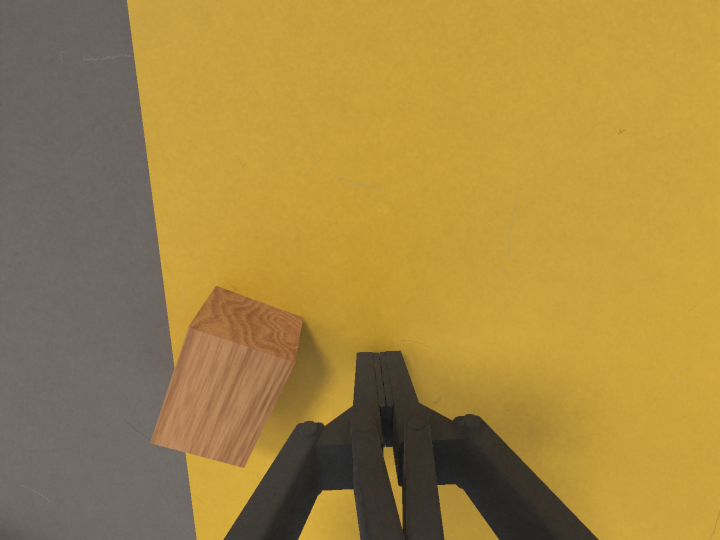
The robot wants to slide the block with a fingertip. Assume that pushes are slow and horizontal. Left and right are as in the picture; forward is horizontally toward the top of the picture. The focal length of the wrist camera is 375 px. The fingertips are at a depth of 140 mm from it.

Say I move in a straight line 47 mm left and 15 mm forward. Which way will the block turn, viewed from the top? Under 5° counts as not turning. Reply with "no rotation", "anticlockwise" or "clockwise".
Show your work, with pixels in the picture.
The push goes from (378, 371) to (247, 340).
In the picture, it goes mostly left.
The center of mass is at (230, 377). Projected to the push's height, it's at (235, 365).
The push's line passes above the center of mass.
Pushing left, above the center of mass, turns it counterclockwise.
Answer: anticlockwise
